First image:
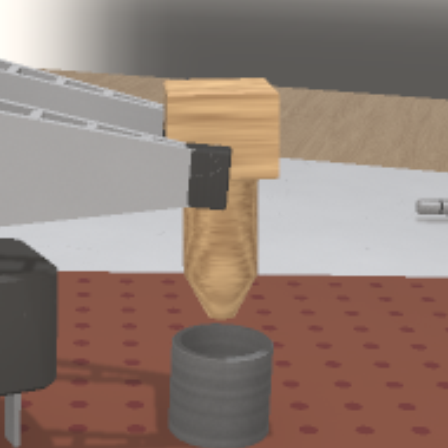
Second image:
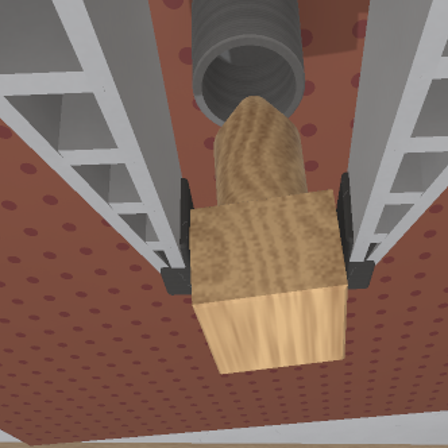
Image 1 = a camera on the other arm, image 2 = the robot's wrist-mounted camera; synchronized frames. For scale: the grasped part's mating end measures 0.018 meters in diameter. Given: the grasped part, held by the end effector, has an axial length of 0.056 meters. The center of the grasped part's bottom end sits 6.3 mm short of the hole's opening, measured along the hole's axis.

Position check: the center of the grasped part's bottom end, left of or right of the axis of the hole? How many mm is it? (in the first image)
0.6 mm left
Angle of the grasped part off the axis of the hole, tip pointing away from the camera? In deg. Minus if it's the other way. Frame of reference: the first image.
-2
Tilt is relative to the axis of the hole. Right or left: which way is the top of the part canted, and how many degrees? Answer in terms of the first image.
Left, 3 degrees
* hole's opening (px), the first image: [222, 340]
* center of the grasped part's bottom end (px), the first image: [221, 314]
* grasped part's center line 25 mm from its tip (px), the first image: [220, 213]
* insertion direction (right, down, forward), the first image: [-0.04, 0.97, 0.22]
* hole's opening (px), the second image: [249, 89]
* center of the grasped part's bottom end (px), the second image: [253, 109]
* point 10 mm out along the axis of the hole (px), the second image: [251, 125]
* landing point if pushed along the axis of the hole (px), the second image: [252, 86]
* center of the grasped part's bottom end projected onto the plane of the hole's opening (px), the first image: [220, 339]
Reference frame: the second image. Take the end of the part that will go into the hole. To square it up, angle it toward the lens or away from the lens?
Toward the lens
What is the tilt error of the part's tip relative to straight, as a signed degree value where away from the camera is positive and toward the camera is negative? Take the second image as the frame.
+3°
